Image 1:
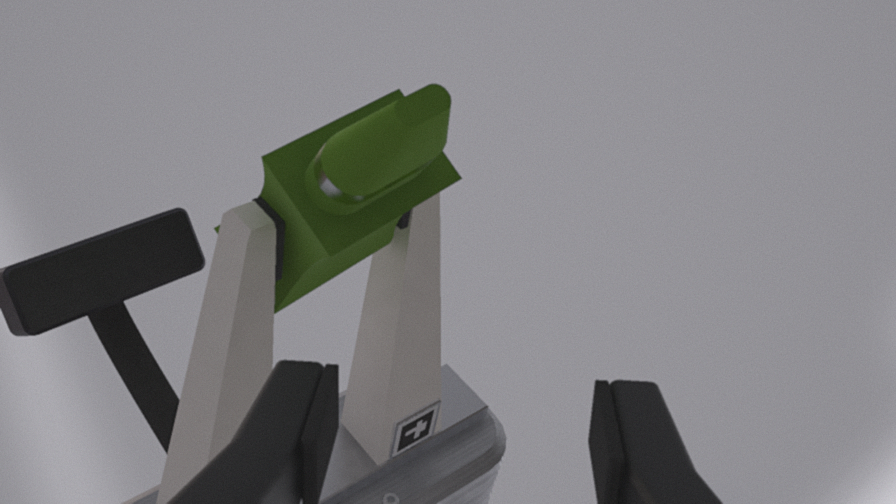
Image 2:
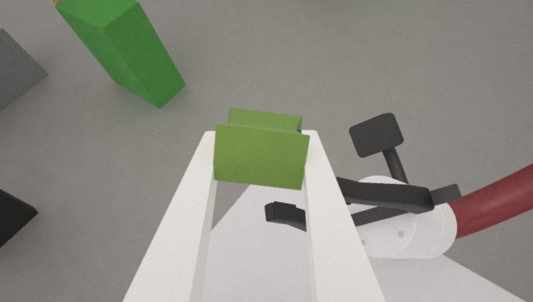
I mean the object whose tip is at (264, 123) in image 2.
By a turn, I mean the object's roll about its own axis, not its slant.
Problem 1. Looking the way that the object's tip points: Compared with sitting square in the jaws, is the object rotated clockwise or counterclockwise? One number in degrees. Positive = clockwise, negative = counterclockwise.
+8

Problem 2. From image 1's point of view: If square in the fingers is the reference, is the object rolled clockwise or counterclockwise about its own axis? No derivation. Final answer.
counterclockwise

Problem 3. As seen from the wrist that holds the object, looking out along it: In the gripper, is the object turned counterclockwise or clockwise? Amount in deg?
8 degrees clockwise
